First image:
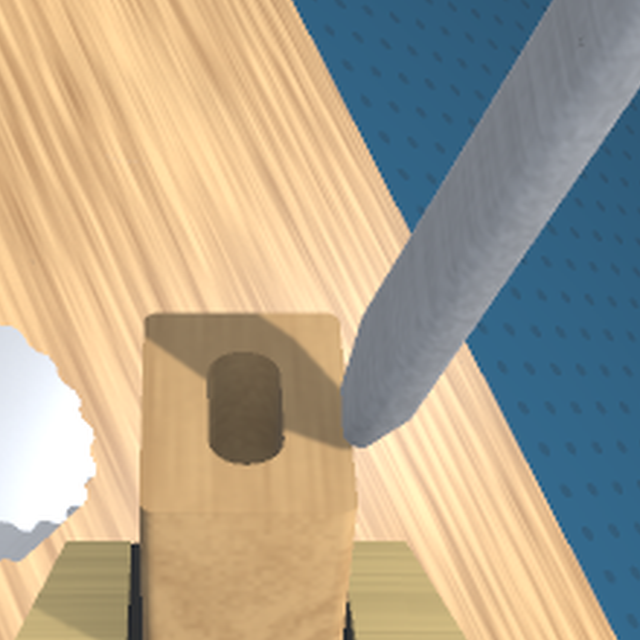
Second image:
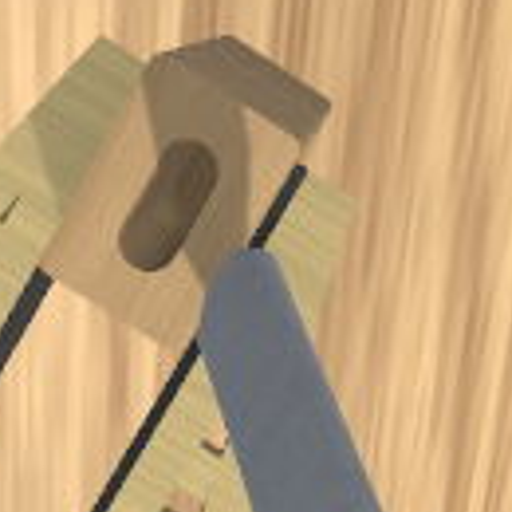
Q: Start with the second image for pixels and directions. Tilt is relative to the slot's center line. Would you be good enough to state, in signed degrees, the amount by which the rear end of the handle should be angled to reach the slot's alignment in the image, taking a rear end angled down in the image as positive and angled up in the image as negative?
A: -16°
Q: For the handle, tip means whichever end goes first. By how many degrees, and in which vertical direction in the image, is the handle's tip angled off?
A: 16° up
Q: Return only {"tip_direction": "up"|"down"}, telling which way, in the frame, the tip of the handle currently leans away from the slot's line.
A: {"tip_direction": "up"}
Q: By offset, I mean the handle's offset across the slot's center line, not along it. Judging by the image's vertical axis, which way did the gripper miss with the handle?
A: Down
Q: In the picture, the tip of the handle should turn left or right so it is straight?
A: right
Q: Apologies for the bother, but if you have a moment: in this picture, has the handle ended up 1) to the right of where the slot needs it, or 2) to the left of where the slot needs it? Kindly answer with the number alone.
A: 1
